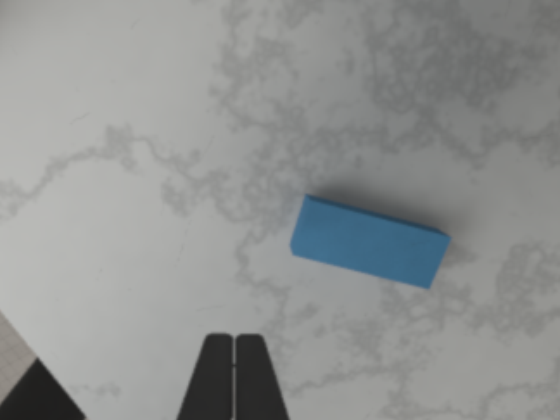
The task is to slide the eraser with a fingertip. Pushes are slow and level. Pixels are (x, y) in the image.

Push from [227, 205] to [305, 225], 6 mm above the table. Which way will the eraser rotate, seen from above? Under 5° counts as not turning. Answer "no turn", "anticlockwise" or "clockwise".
no turn
